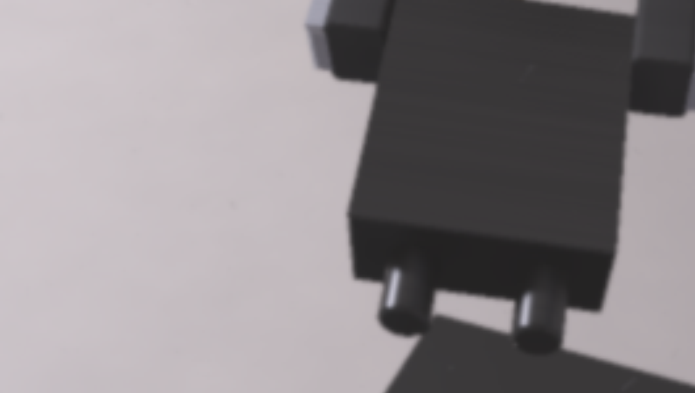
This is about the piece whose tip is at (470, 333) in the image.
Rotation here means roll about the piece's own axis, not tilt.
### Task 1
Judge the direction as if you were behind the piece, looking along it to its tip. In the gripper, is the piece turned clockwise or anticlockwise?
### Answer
Anticlockwise
